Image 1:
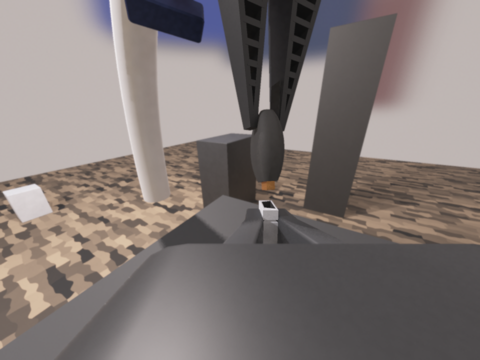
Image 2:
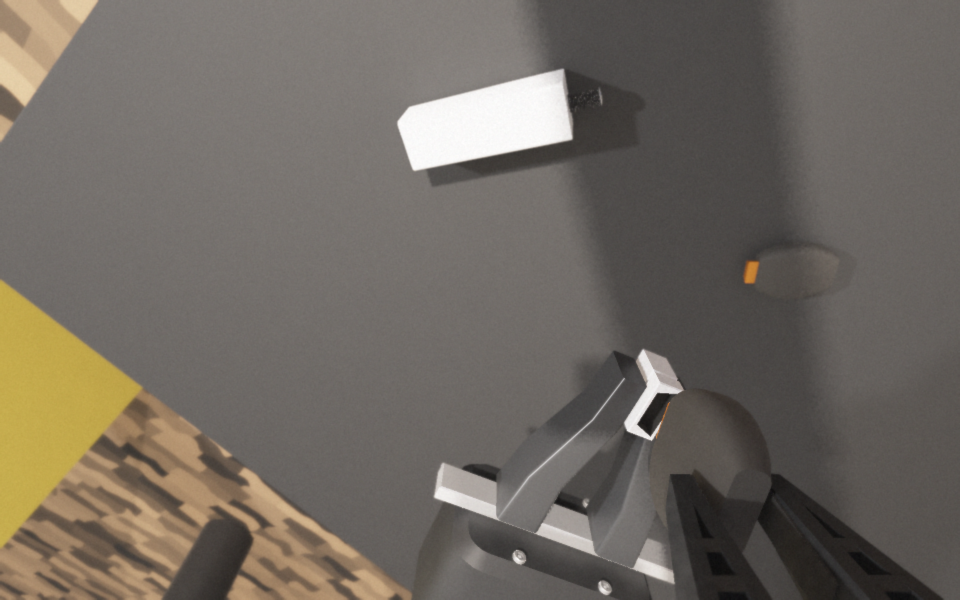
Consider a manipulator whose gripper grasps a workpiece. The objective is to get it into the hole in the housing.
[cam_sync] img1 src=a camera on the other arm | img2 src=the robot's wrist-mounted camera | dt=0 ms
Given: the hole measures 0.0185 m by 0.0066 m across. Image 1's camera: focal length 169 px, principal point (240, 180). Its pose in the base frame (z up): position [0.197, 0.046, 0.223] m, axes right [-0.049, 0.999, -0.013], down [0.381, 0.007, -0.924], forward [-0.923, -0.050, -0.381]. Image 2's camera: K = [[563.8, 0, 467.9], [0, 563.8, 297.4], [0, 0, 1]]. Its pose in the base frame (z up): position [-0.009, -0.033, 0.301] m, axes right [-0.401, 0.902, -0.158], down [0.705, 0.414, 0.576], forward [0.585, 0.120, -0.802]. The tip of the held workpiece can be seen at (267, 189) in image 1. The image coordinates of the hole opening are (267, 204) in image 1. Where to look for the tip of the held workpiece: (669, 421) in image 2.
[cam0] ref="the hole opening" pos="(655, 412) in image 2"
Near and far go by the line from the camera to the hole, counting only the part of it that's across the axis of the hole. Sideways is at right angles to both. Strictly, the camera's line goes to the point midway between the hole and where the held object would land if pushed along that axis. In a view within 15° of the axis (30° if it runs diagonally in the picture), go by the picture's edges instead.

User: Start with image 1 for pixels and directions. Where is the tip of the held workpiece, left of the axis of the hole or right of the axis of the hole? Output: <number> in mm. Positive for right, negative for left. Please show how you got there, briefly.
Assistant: Tip at (267, 189), hole at (267, 204)
Gap along the axis ≈ 9.0 mm
Pushed straight in, it lands at (267, 203)
Its miss has a component of 0.4 px left
Scale that way ≈ 1.54 px/mm
Offset = 0.4 / 1.54 = 0.3 mm
Answer: -0.3
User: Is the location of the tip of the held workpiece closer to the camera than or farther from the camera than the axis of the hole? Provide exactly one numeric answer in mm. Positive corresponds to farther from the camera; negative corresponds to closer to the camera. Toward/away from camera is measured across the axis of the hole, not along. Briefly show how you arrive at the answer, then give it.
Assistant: Image 1: tip at (267, 189), hole at (267, 204)
Image 2: tip at (669, 421), hole at (655, 412)
Let g be the gap along the axis, d the offset away from image 1's camera, and s the offset to the right in image 1
s ≈ -0.3 mm
In image 1 it looks 9.5 mm out along the axis: 0.96 g + 0.28 d = 9.5
In image 2 it looks 2.5 mm across the axis (right is positive): 0.85 d + 0.52 s = 2.5
Solving: g = 9.0 mm, d = 3.1 mm
Answer: +3.1
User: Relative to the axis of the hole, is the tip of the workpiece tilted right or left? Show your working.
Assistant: Tip at (267, 189)
30 mm back along its center line: (265, 145)
If it were straight, that would be at (268, 143)
The difference has a component of 3.8 px left
At about 1.55 px/mm, that's 3.8 / 1.55 = 2.5 mm
Its back end leans asin(2.5 / 30) = 5° that way, so its tip points right
Answer: right
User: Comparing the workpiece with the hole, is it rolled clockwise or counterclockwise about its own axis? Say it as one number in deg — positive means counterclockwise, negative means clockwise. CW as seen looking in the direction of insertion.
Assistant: +8
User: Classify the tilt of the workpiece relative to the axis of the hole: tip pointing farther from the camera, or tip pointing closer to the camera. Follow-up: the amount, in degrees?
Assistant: closer, 10 degrees
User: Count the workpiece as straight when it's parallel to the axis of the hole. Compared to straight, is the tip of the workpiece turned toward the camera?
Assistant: Yes
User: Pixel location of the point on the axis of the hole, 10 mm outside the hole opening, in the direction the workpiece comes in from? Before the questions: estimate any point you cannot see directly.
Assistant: (268, 189)
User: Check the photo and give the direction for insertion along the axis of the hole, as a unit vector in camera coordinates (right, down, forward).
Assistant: [0.00, 0.99, 0.14]
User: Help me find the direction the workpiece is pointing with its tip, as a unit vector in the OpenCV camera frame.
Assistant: [0.05, 1.00, -0.04]
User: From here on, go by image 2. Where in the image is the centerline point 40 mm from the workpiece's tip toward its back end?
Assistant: (722, 491)
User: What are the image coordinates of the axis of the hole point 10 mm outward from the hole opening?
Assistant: (663, 430)
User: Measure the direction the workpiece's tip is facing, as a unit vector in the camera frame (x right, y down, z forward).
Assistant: [0.03, -0.20, 0.98]
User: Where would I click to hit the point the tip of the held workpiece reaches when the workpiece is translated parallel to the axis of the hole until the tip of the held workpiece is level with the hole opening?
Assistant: (661, 405)
